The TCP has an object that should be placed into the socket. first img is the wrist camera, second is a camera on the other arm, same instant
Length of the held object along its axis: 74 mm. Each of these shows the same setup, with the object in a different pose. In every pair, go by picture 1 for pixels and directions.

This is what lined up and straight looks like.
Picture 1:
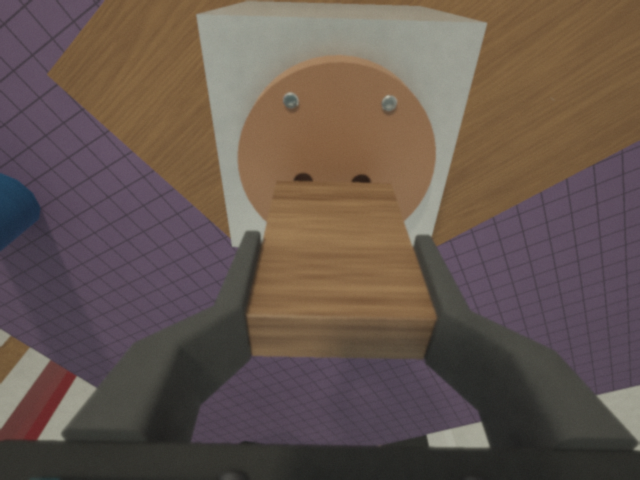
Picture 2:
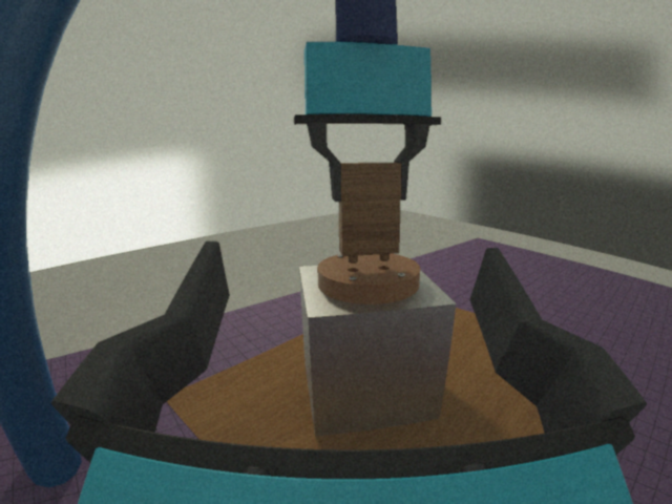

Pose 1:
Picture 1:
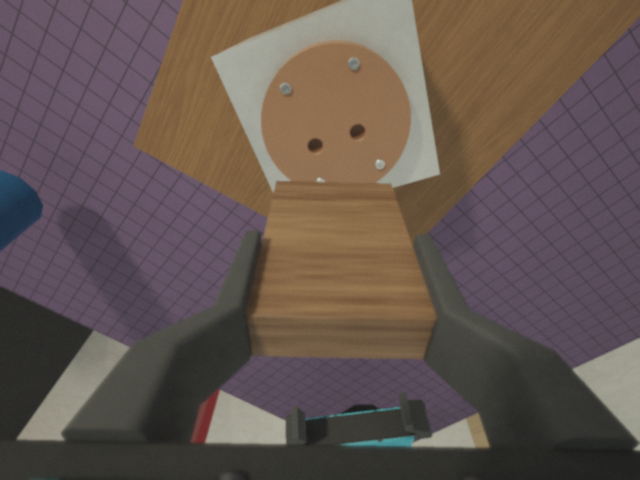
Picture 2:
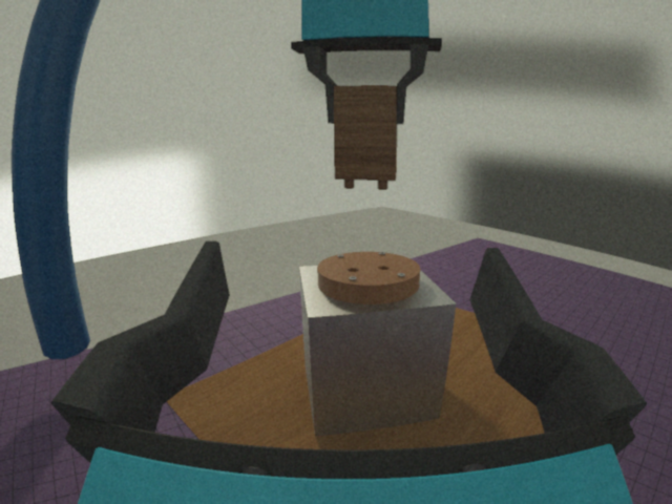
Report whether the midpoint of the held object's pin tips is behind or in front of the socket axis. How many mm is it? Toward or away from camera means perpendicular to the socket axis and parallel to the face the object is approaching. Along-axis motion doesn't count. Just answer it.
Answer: Behind, 0.4 mm
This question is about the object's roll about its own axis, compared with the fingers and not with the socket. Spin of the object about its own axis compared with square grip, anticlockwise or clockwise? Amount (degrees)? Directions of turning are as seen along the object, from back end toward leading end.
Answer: 0°
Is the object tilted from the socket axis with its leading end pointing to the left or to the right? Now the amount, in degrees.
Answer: Left, 1°
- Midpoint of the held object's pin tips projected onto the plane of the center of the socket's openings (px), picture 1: (331, 140)
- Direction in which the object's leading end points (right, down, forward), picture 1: [0.01, -0.59, 0.81]

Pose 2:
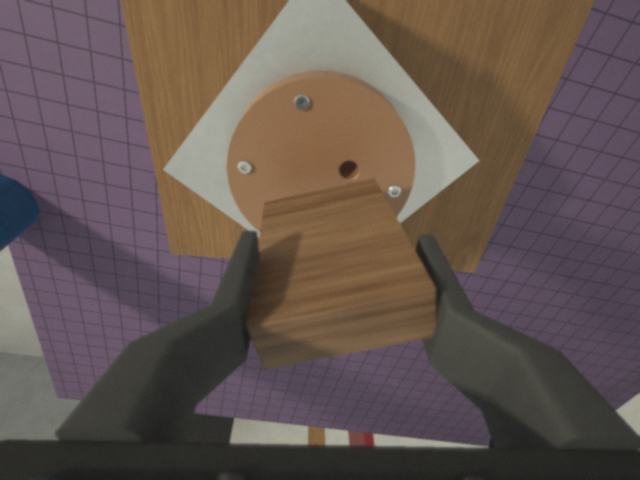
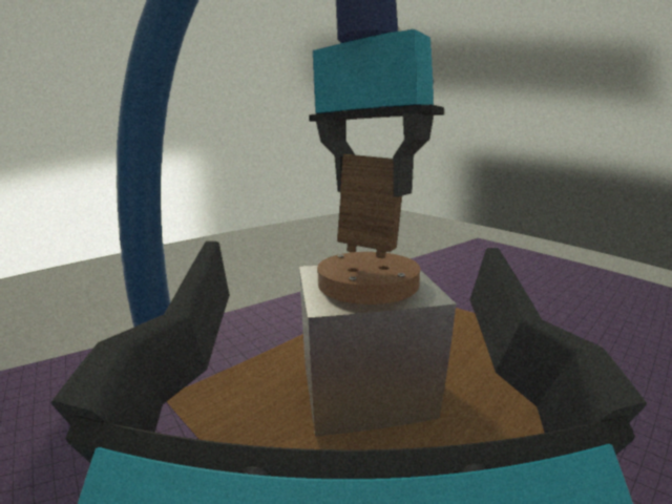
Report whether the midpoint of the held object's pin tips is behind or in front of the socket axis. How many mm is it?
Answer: In front, 1.0 mm
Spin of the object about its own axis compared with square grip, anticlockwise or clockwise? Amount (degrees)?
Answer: Anticlockwise, 13°
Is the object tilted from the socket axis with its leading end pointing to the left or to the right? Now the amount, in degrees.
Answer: Left, 4°
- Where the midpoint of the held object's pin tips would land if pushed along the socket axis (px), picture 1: (321, 187)
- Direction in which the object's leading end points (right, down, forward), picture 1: [-0.07, -0.52, 0.85]

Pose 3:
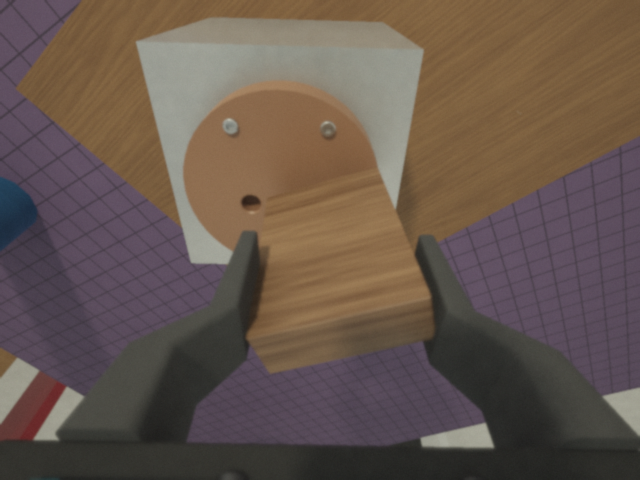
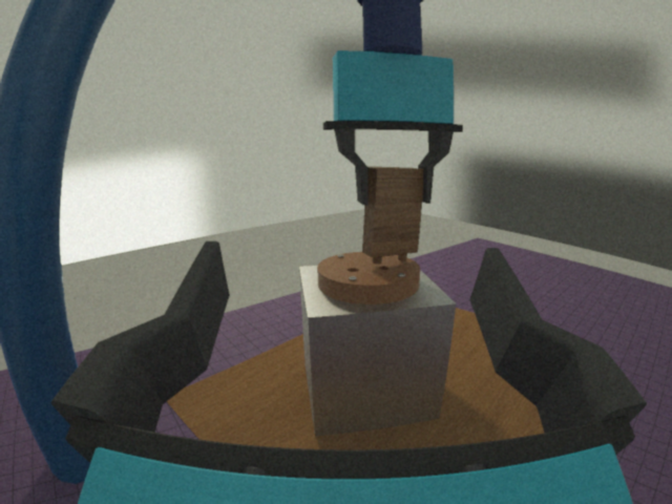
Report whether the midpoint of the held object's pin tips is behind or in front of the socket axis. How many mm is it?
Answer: In front, 10.4 mm
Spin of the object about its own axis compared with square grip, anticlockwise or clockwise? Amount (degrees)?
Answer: Anticlockwise, 18°
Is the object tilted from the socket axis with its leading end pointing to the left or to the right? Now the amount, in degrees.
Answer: Left, 3°
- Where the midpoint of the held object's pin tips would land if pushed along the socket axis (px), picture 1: (325, 187)
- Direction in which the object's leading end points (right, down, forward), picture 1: [-0.05, -0.60, 0.80]

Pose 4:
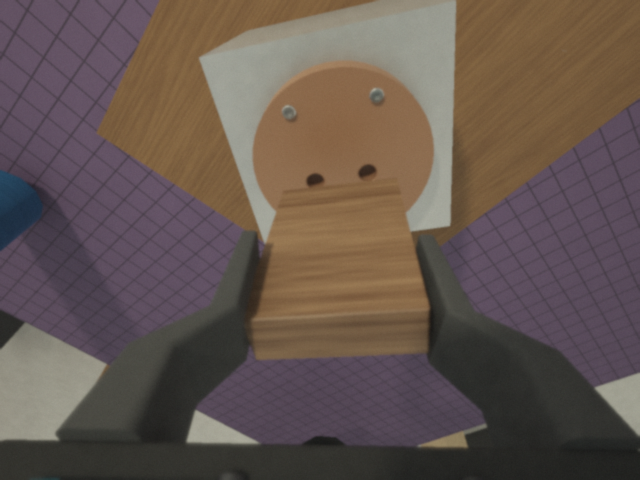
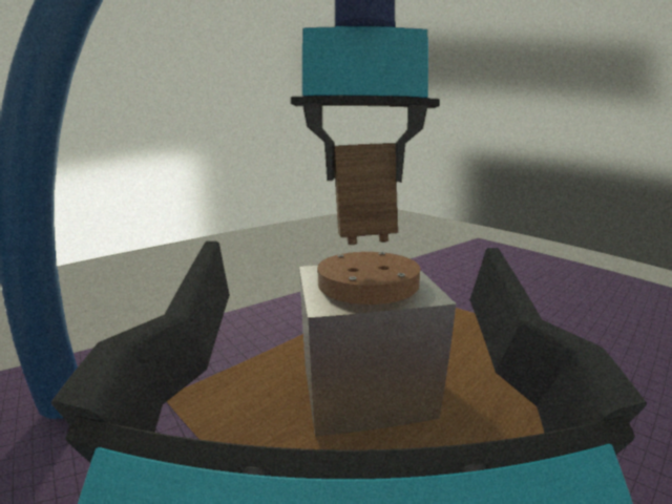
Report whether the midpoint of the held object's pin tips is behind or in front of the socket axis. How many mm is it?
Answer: In front, 3.1 mm
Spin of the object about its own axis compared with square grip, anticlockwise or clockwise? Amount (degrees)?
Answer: Anticlockwise, 11°
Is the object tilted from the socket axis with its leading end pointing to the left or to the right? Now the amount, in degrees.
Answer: Right, 3°
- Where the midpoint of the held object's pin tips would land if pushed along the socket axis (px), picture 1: (340, 172)
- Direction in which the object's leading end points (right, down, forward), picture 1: [0.07, -0.57, 0.82]
